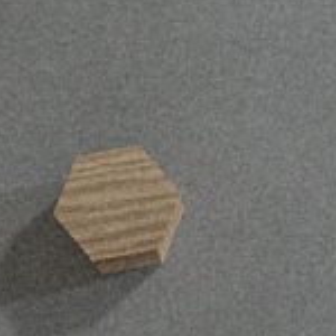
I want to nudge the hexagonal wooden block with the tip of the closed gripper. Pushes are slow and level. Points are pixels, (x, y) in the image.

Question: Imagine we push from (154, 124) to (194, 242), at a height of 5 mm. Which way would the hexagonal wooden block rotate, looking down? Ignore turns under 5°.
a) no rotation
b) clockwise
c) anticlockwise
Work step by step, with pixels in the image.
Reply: In the image, it goes mostly down.
The center of mass is at (120, 210). Projected to the push's height, it's at (123, 215).
The push's line passes right of the center of mass.
Pushing down, right of the center of mass, turns it clockwise.
Answer: b
